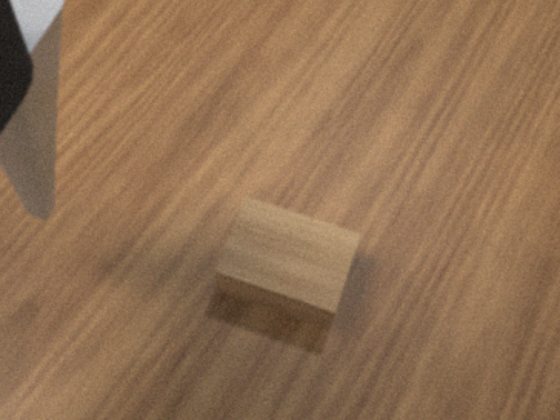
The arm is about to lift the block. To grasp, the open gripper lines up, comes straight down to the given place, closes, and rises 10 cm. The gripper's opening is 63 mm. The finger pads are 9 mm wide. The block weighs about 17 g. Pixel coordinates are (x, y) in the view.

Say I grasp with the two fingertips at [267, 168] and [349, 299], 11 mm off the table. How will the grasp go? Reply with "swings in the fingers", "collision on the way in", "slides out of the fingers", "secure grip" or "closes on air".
slides out of the fingers
